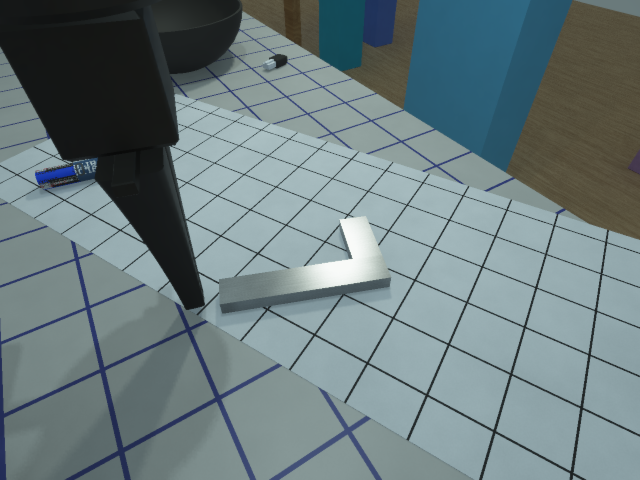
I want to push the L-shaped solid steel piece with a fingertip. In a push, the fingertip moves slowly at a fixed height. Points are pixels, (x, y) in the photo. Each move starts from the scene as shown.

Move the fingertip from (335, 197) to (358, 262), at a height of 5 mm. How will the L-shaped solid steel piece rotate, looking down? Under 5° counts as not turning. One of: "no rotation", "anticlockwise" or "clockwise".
clockwise

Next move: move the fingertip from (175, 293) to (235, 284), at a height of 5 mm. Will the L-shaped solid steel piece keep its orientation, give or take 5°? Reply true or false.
true

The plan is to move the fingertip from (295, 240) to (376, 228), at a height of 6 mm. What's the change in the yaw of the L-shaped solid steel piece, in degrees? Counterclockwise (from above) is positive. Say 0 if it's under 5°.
-20
